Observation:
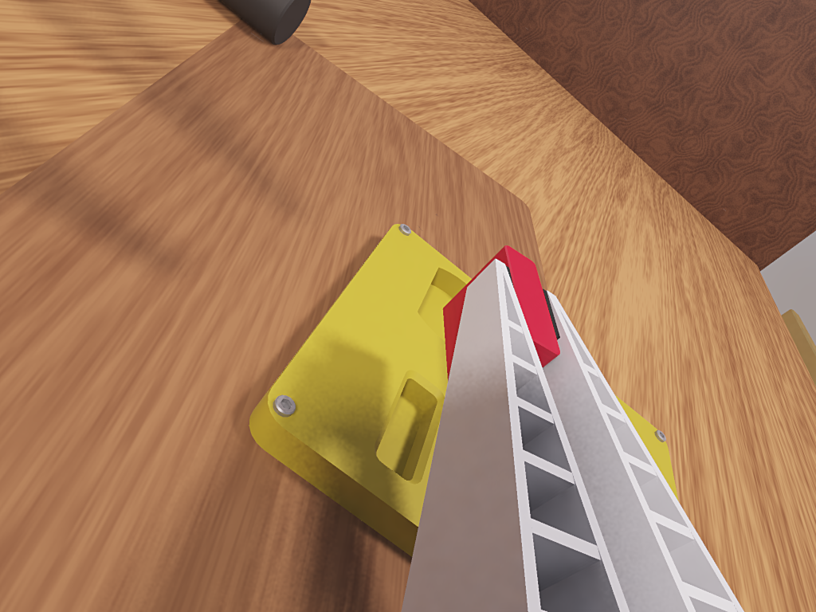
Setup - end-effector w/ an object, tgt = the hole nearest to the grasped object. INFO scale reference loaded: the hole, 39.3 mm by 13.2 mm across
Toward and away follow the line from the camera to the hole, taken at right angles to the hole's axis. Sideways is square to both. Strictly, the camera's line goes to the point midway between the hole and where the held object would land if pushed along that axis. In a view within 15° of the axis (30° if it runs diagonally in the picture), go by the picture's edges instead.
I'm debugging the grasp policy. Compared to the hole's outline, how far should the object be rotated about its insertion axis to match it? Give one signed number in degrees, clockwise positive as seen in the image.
17.5°

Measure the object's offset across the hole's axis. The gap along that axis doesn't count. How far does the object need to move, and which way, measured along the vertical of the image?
4.4 mm toward the bottom
